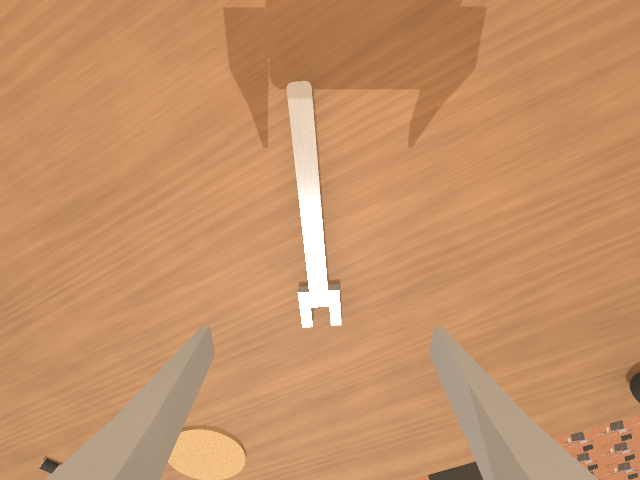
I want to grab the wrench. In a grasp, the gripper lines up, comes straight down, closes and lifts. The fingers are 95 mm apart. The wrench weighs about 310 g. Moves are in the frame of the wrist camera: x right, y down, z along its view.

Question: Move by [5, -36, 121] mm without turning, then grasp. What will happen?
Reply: It's held firmly, and lifts cleanly.

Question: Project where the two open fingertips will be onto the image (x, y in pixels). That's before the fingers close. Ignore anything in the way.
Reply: [271, 248] and [381, 249]

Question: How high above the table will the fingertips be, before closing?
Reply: 4 mm

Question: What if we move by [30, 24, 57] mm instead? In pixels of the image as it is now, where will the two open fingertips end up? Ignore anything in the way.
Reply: [294, 346] and [443, 346]

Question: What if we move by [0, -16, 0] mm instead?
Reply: [212, 302] and [431, 303]
